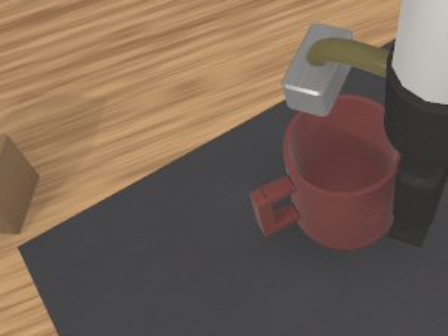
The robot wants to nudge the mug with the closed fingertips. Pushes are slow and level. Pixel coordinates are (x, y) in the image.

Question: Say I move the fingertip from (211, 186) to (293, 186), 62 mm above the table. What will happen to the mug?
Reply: It slides, and turns counterclockwise by about 15° (seen from above).
